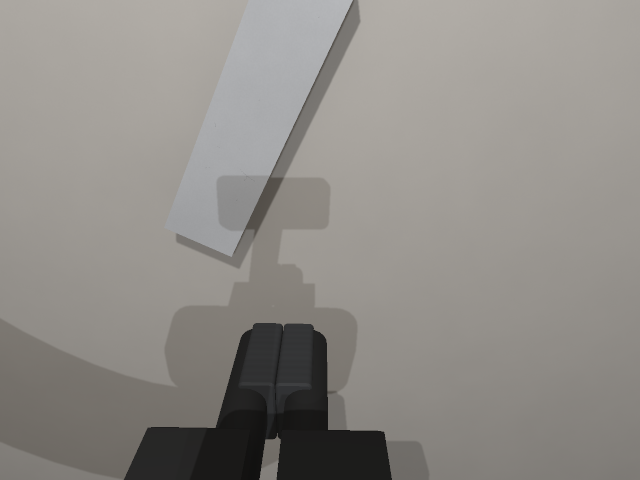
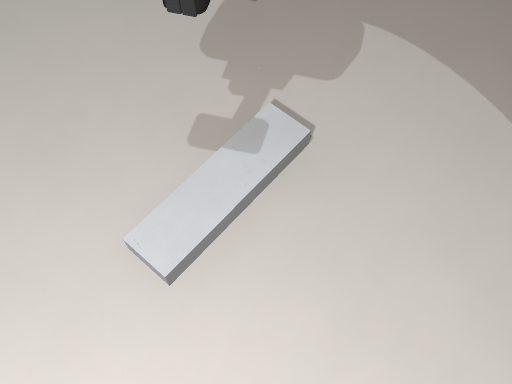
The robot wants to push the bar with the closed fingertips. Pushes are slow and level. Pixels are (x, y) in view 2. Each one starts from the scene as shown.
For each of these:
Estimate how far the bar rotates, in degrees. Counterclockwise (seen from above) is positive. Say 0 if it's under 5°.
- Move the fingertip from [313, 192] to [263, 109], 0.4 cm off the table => 31
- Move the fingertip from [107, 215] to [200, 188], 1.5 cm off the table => 17
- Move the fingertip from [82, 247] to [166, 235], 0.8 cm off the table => 17
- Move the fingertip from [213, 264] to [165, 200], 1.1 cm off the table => -35
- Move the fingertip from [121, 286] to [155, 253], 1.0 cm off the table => 0
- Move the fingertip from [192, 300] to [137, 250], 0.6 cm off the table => -24
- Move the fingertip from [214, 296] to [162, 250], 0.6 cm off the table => -18
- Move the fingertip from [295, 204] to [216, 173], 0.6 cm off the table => 28
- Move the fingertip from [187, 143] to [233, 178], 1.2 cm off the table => -23
